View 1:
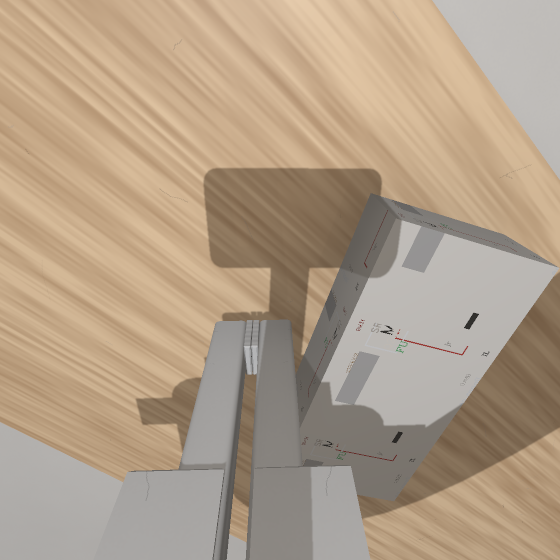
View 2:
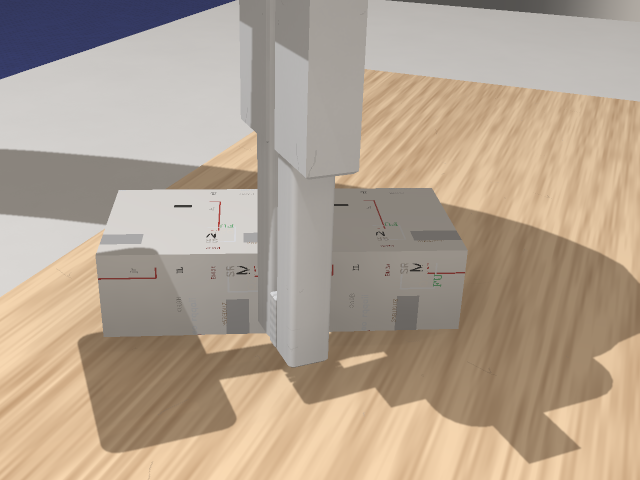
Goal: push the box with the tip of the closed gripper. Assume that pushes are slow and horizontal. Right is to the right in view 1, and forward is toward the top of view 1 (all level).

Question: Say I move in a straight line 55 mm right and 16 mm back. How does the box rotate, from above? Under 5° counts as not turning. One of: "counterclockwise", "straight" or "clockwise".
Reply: straight

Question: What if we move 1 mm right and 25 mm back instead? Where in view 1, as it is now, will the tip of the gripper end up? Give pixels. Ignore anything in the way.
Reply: (257, 380)

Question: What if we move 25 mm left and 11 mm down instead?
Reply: (195, 318)
